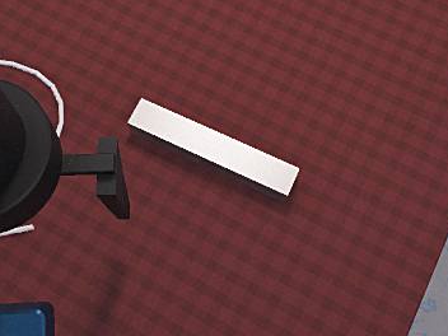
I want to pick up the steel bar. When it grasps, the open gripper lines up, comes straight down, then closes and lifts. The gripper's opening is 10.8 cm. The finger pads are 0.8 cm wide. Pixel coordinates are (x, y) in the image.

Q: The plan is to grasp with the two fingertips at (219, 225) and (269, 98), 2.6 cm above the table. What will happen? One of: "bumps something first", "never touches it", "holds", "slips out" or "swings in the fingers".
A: never touches it
